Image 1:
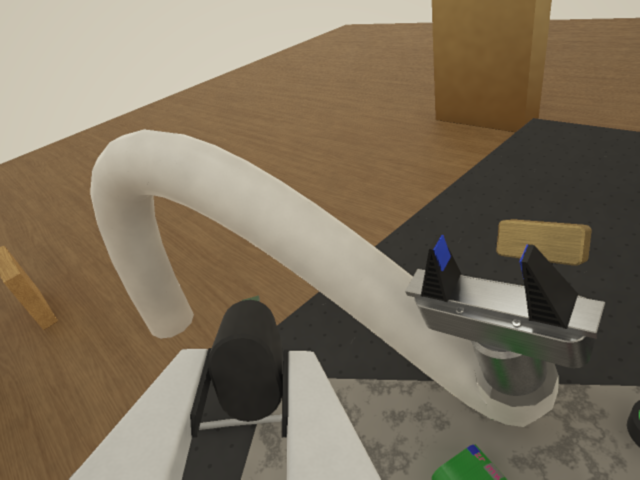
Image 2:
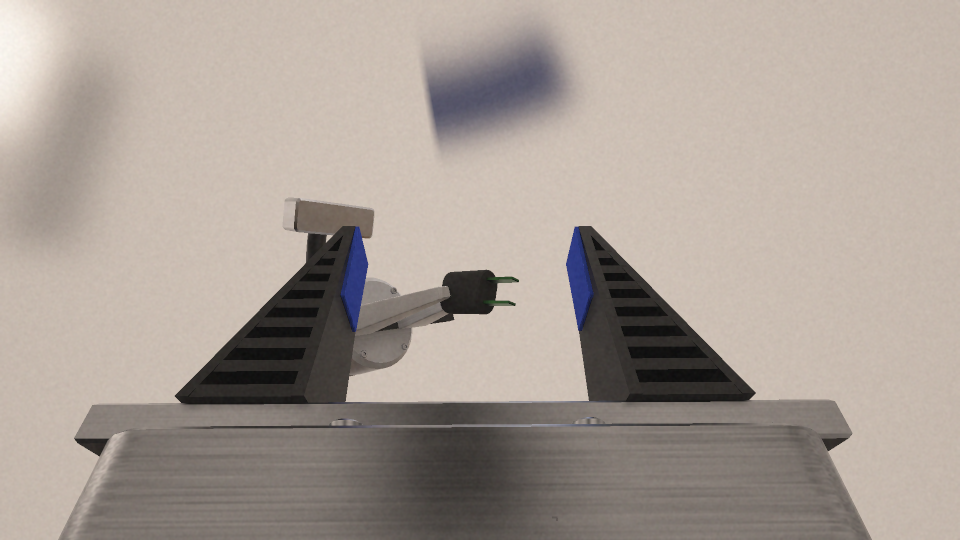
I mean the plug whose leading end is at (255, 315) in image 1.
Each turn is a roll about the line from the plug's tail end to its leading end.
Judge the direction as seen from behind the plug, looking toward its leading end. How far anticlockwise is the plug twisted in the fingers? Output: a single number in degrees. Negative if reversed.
17.7

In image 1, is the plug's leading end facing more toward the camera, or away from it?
Away

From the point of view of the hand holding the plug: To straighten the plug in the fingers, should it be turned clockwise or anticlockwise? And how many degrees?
Clockwise, 17.7°
